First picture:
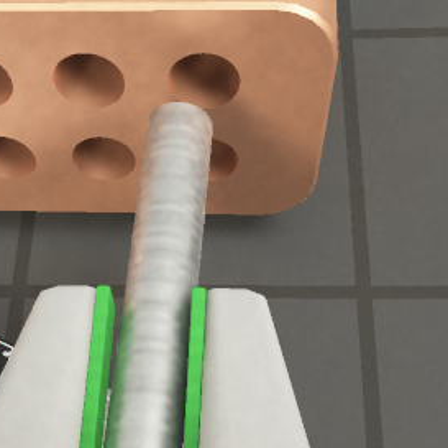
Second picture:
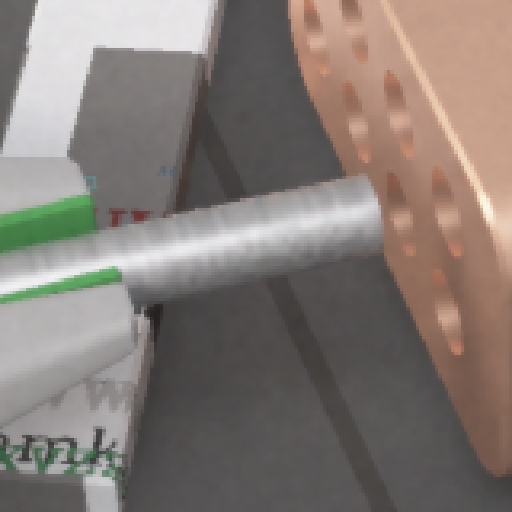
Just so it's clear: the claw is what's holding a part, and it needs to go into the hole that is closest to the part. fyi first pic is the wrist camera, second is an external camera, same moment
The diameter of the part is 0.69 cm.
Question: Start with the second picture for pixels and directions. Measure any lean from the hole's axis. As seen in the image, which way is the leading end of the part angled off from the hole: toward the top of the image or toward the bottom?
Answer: bottom
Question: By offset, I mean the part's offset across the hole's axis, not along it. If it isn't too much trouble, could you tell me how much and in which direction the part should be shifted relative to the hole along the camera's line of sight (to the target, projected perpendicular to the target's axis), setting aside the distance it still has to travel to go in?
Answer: 1.7 mm toward the camera
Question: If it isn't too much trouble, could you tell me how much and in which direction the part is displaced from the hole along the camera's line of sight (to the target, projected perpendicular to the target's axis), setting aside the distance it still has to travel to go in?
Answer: 1.7 mm away from the camera
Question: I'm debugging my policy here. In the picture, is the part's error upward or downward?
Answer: Upward
